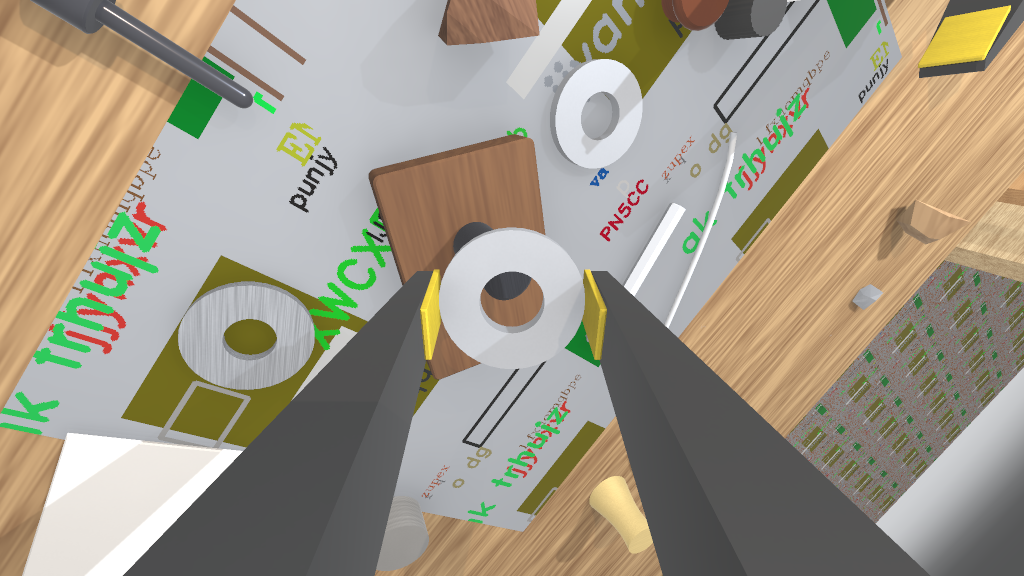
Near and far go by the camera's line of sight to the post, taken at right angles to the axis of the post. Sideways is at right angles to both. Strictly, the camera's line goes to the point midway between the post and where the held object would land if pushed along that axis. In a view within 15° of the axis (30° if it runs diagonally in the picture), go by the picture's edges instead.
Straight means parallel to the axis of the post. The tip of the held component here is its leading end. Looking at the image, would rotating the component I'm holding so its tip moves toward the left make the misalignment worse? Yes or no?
No
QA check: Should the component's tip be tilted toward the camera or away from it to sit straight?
The tip should be tilted 22° toward the camera.
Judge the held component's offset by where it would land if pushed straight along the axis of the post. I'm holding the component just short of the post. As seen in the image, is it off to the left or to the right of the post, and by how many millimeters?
To the left, 4.3 mm
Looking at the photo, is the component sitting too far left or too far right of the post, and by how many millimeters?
Too far left, 4.3 mm
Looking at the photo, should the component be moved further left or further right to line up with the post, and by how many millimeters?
Further right, 4.3 mm
